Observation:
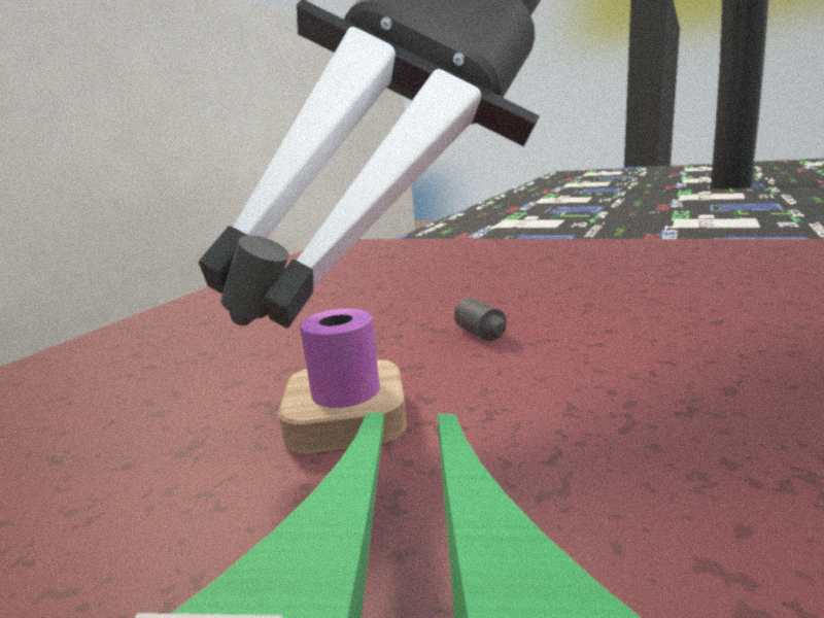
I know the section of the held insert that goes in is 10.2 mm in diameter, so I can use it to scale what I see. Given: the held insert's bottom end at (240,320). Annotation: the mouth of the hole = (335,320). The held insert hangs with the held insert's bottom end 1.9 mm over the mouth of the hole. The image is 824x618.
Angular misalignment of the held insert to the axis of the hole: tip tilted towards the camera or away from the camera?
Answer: away
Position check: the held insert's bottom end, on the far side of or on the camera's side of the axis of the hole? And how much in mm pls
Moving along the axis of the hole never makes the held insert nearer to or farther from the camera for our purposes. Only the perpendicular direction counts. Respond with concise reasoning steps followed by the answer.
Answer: Tip at (240,320), hole at (335,320)
Gap along the axis ≈ 1.9 mm
Pushed straight in, it lands at (241,325)
Its miss has a component of 10.4 px away from the camera
Scale that way ≈ 0.92 px/mm
Offset = 10.4 / 0.92 = 11.3 mm
Answer: far side, 11.3 mm
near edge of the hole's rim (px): (338,325)
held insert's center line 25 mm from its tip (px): (261,257)
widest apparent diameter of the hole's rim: 35 px
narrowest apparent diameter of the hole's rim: 11 px
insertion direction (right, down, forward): [0.09, 0.94, 0.32]
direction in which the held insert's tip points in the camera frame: [-0.40, 0.82, 0.41]
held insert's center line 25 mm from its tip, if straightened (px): (225,248)
